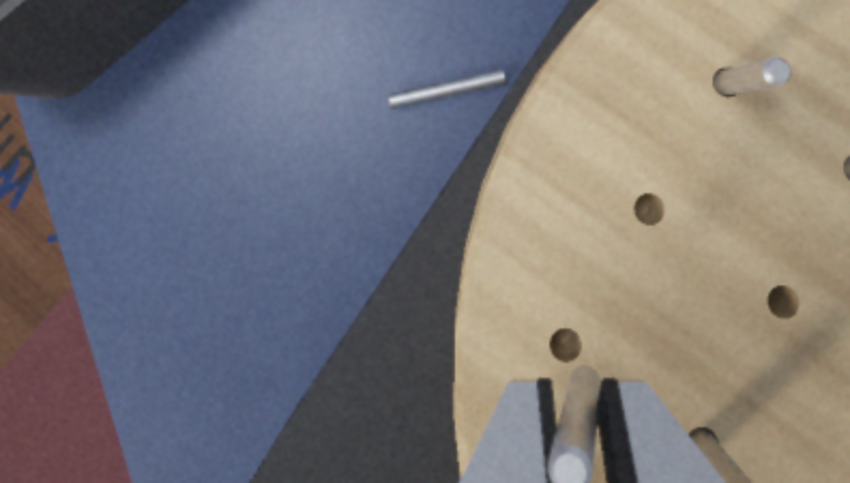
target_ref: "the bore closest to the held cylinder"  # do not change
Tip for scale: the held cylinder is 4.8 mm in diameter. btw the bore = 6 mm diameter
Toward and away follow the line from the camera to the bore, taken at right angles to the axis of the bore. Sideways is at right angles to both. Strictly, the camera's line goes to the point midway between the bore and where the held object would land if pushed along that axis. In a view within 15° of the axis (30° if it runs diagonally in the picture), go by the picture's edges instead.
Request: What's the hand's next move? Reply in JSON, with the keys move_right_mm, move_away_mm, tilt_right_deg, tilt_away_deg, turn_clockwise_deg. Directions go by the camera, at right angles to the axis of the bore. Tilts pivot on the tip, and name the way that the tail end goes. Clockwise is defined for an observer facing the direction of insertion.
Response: {"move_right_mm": -0.2, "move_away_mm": 0.5, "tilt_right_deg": 10, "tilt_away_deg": 8, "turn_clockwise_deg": 0}
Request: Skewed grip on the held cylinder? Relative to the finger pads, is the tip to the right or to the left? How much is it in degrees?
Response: Right, 12°
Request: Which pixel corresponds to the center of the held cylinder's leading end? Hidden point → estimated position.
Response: (585, 381)
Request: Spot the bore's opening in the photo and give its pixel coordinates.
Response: (565, 345)
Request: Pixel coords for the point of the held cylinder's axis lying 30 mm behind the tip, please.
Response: (573, 452)
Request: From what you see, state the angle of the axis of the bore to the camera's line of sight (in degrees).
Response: 16°
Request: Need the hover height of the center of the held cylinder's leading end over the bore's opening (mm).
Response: 22.2 mm
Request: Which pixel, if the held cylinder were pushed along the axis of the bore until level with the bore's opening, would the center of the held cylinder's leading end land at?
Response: (565, 342)
